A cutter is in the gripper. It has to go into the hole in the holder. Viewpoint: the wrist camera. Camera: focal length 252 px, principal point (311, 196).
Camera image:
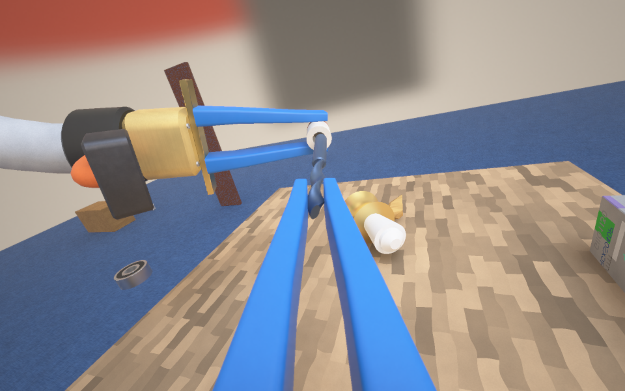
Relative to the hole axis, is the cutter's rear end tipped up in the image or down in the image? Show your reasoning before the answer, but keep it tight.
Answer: Leading end at (321, 139)
50 mm back along its center line: (318, 166)
If it were straight, that would be at (323, 156)
The difference has a component of 9.5 px down in the image
At about 1.31 px/mm, that's 9.5 / 1.31 = 7.3 mm
Its rear end leans asin(7.3 / 50) = 8° that way, so its leading end points up in the image
Final answer: Down
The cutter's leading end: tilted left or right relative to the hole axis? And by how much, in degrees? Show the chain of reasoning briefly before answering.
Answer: Leading end at (321, 139)
50 mm back along its center line: (318, 166)
If it were straight, that would be at (323, 156)
The difference has a component of 4.4 px left
At about 1.37 px/mm, that's 4.4 / 1.37 = 3.2 mm
Its rear end leans asin(3.2 / 50) = 4° that way, so its leading end points right
Final answer: 4° right
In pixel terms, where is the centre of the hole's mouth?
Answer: (319, 138)
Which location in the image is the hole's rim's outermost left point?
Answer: (312, 138)
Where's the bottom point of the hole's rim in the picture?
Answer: (318, 145)
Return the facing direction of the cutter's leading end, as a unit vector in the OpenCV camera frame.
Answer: [0.06, -0.58, 0.81]
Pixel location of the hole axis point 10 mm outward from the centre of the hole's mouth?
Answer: (319, 141)
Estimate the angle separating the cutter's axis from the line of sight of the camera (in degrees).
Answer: 23
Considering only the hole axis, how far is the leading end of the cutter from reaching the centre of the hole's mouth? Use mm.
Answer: Hard to tell from nearly end-on: roughly 0 to 16 mm. A side view would help.
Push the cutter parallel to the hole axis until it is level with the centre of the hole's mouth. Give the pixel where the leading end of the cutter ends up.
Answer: (320, 138)
